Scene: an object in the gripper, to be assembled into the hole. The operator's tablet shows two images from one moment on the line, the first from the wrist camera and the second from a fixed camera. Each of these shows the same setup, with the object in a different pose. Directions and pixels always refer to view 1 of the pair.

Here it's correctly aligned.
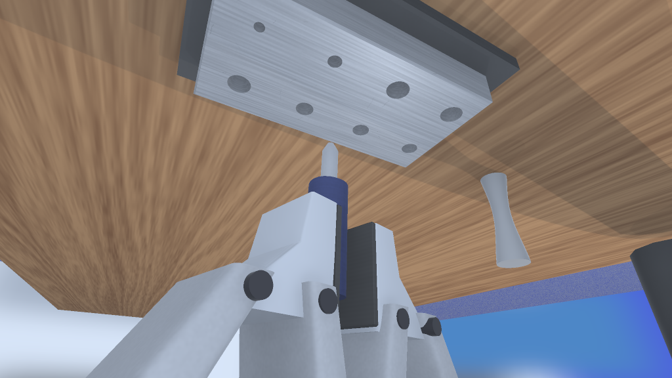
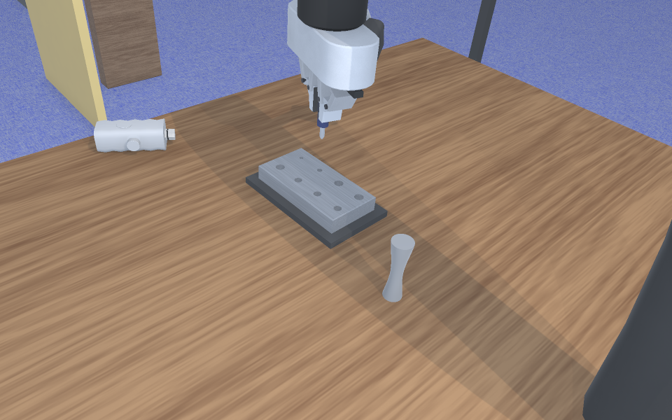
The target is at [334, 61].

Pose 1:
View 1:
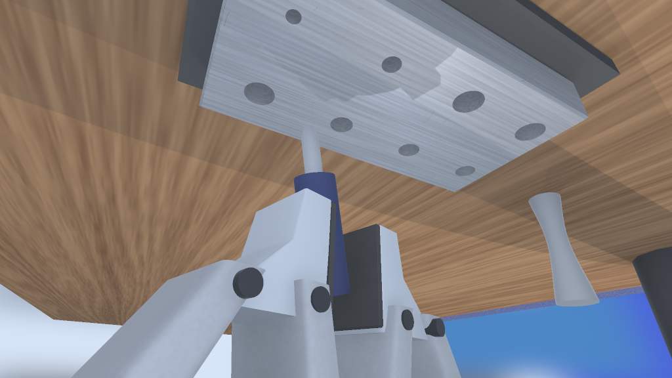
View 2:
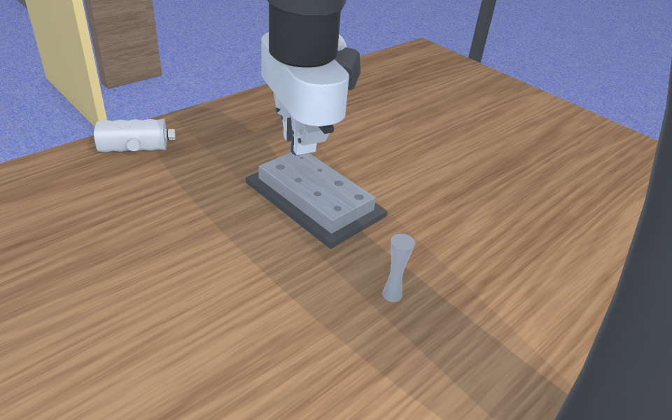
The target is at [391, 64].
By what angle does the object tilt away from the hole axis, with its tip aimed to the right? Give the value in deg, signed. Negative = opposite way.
-9
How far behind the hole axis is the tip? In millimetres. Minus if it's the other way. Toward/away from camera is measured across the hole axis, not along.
10.9
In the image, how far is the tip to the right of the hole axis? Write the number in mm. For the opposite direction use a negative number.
-22.6
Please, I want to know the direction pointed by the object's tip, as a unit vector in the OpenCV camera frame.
[-0.13, -0.97, 0.22]

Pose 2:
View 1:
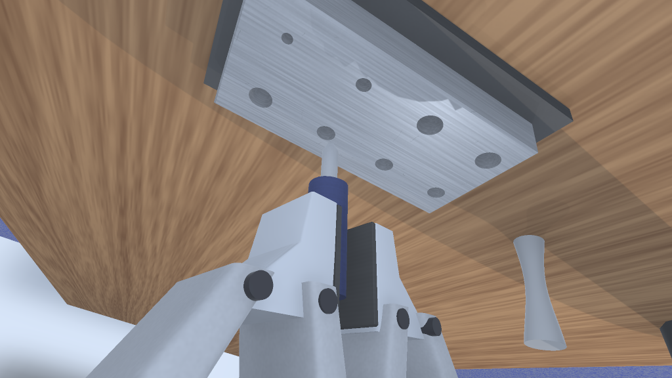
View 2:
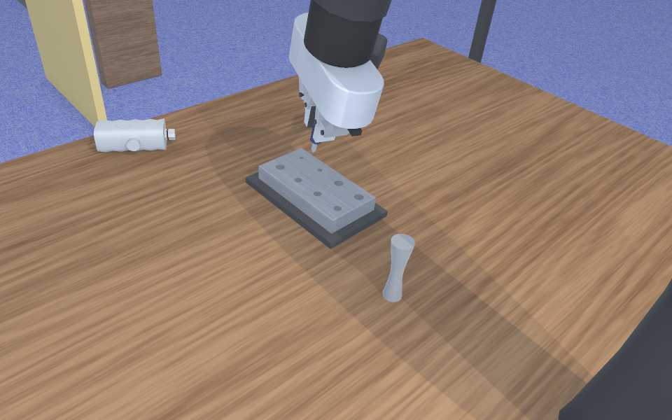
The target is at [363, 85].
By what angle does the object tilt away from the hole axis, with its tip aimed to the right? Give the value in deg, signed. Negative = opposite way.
-11
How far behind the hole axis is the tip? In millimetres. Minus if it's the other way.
6.5
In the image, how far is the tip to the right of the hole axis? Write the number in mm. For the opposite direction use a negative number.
-5.2
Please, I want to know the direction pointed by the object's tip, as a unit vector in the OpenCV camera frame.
[0.04, -0.87, 0.50]

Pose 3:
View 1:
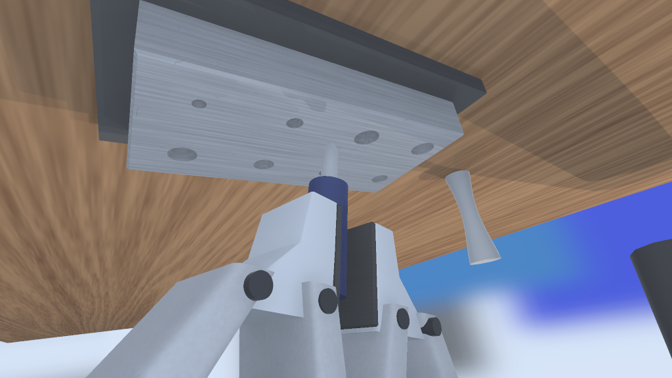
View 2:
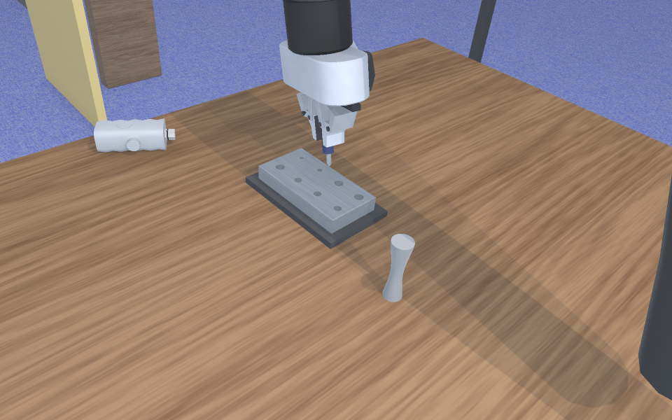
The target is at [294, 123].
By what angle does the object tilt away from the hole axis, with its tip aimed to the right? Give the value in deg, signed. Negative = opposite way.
11
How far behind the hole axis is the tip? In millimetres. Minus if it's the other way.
1.0
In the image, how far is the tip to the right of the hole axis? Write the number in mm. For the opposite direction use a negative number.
10.1
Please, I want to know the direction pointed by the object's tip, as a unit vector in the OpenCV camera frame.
[0.04, -0.87, 0.50]

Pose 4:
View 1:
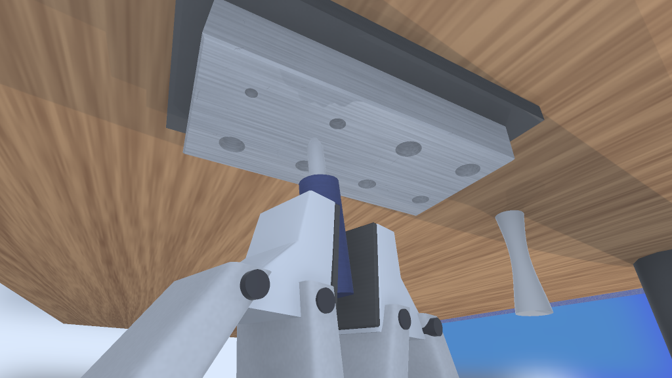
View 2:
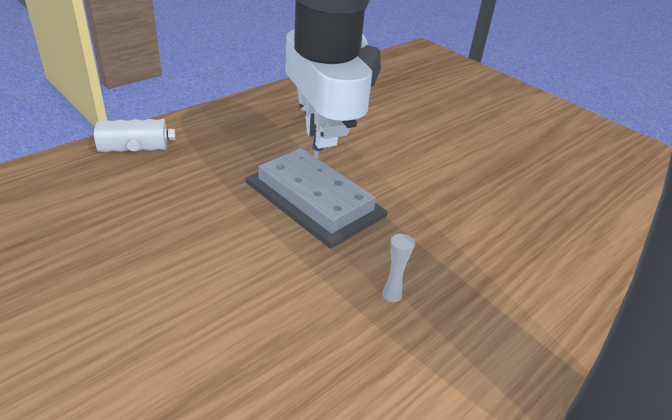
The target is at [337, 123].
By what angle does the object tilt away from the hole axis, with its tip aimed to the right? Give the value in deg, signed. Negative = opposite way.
-9
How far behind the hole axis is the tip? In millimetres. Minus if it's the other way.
-3.4
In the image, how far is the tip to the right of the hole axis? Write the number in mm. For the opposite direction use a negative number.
-7.1
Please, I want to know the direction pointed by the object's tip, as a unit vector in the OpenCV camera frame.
[-0.12, -0.89, 0.43]
